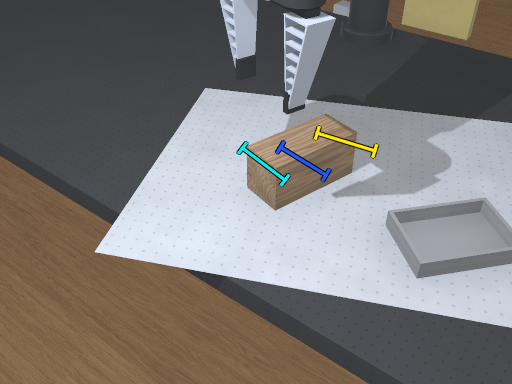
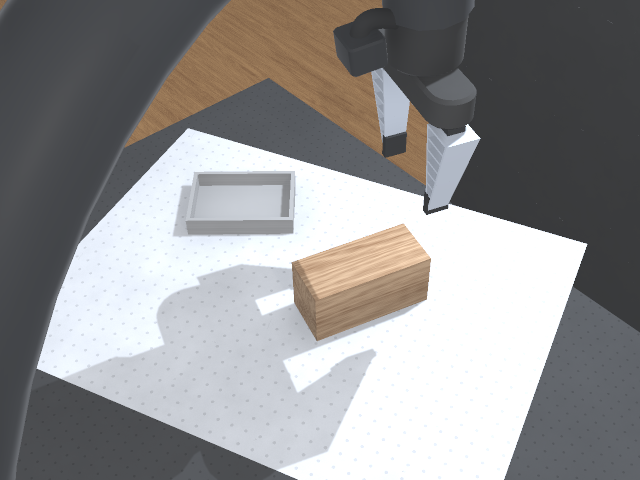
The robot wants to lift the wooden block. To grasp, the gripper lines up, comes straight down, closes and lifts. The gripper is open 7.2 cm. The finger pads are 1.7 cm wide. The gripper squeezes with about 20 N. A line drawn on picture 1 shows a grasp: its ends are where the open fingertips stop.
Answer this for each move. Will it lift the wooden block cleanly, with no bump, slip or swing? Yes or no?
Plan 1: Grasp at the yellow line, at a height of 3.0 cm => No
